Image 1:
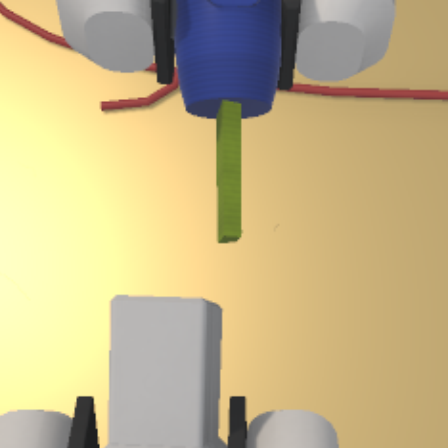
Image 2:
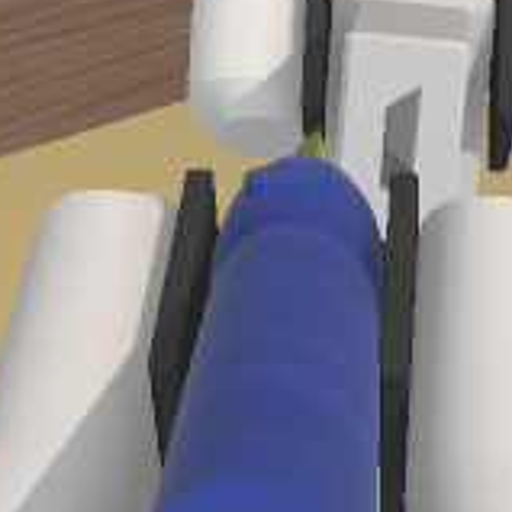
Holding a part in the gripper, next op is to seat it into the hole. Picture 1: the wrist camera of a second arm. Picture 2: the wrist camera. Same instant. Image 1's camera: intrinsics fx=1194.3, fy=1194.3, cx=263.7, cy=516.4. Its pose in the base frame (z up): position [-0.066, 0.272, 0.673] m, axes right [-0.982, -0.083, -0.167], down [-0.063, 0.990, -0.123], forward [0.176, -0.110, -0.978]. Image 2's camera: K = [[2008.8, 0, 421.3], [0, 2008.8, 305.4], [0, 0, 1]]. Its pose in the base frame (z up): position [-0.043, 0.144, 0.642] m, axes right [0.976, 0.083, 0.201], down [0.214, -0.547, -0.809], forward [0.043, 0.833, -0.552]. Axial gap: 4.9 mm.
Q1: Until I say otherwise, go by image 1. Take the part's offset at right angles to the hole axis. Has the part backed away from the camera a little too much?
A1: Yes

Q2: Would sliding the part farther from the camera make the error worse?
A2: Yes

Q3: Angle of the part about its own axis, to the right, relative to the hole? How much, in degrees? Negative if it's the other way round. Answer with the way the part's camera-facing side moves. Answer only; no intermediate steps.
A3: 9.5

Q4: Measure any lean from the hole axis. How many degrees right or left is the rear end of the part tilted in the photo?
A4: 2.5° left.

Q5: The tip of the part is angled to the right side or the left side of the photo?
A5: It is angled to the right side.
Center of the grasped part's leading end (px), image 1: (229, 239)
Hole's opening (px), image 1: (170, 299)
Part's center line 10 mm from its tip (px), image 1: (228, 107)
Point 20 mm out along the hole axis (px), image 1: (177, 33)
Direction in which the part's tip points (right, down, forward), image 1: [0.01, 0.99, 0.14]
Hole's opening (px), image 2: (397, 151)
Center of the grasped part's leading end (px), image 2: (313, 186)
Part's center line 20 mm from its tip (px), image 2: (297, 303)
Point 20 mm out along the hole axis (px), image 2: (380, 255)
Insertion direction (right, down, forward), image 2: [0.03, -0.32, 0.95]
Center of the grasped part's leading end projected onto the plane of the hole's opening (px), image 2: (319, 164)
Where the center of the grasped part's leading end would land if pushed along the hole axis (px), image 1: (227, 302)

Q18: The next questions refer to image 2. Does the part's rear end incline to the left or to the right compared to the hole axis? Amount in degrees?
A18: 2.4° right
